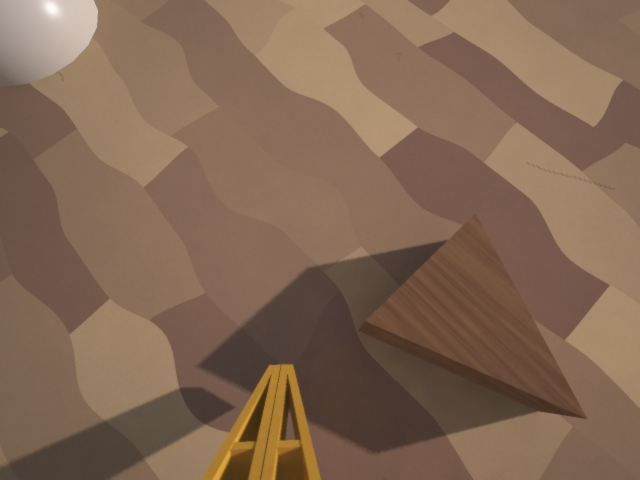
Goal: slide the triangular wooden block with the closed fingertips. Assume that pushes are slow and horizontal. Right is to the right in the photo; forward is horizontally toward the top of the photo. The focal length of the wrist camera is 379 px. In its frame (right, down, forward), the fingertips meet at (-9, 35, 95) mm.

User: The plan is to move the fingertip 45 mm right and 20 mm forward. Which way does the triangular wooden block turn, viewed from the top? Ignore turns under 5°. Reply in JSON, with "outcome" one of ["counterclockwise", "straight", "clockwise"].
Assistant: {"outcome": "clockwise"}
